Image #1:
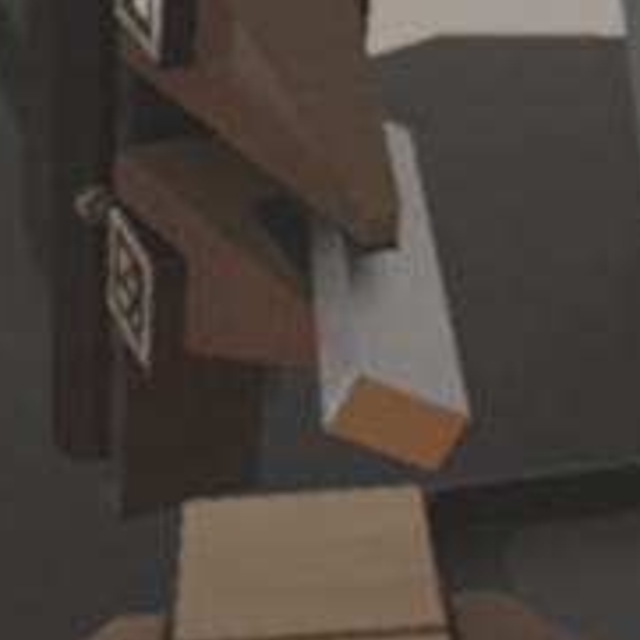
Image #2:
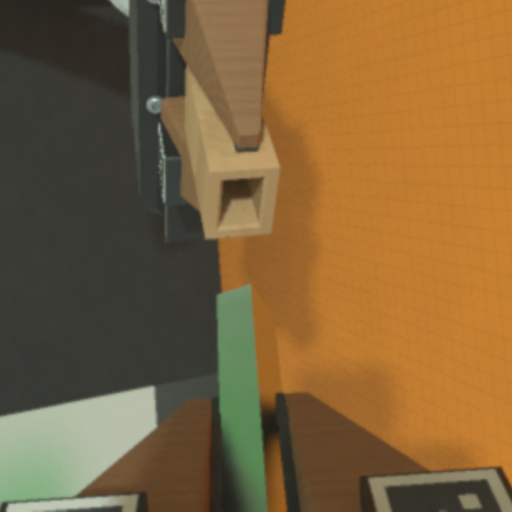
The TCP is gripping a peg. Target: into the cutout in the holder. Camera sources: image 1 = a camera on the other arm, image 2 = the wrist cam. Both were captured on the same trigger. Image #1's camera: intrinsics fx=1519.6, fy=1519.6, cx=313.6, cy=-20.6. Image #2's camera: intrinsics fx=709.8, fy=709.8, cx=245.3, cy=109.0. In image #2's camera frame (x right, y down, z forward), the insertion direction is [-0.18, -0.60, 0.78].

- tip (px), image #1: (396, 422)
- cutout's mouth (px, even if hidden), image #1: (306, 570)
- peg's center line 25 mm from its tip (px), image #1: (375, 270)
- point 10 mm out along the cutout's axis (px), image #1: (302, 497)
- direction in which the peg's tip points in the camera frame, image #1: [0.04, 0.38, -0.92]
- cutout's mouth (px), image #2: (241, 204)
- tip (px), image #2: (246, 306)
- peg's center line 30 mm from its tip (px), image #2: (256, 466)
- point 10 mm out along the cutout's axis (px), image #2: (251, 241)
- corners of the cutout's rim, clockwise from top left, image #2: (223, 182), (264, 179), (259, 225), (219, 228)
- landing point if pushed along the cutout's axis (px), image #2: (230, 236)
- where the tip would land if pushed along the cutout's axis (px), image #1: (418, 543)
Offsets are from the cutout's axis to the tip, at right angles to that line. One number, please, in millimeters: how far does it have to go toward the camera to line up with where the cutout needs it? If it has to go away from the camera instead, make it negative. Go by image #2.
+8.4 mm
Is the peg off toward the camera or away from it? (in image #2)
away
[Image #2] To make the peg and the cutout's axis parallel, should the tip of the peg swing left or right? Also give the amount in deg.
left, 7°
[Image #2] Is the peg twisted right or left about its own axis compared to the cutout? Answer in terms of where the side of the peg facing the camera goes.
left
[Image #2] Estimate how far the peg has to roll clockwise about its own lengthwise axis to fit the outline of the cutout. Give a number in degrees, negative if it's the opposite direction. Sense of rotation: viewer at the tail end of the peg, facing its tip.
28
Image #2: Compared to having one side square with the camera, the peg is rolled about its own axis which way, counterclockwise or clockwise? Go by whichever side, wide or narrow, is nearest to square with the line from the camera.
counterclockwise
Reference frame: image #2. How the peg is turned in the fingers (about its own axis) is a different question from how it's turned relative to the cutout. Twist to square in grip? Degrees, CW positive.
+22°
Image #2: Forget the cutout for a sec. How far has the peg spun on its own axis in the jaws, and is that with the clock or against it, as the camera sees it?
22 degrees against the clock
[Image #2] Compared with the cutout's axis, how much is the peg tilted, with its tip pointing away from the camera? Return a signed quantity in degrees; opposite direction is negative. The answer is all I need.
1
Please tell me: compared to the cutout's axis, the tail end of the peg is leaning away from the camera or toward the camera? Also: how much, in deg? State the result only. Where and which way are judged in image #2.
toward, 1°
